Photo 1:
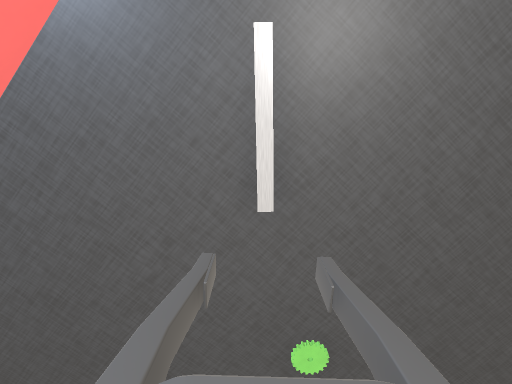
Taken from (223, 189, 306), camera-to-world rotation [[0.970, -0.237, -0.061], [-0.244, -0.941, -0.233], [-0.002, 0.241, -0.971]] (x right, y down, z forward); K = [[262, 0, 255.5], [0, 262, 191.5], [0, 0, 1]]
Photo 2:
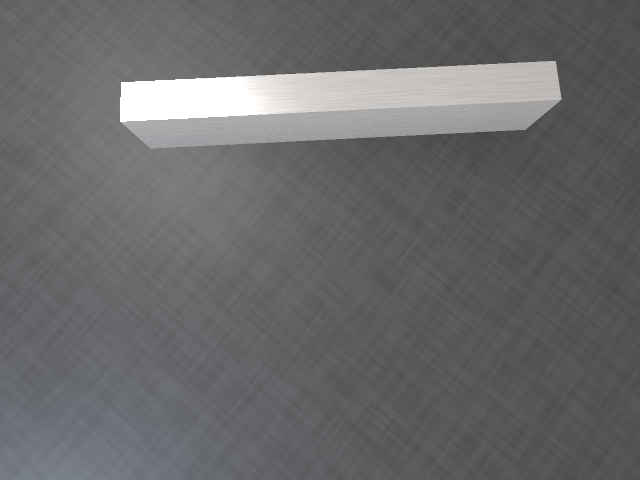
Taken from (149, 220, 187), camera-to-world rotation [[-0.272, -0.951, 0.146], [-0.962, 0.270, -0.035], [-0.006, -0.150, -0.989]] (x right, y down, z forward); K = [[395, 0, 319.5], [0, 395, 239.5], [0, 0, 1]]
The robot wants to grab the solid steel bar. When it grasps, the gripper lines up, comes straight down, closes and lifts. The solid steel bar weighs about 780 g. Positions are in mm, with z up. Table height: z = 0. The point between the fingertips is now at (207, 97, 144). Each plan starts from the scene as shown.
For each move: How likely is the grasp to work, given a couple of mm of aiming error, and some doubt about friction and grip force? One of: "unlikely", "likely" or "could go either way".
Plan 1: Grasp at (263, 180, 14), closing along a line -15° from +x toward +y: unlikely
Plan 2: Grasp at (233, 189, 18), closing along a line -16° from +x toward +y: likely
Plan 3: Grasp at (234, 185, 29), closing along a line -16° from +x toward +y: could go either way
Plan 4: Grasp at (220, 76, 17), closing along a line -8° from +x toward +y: unlikely
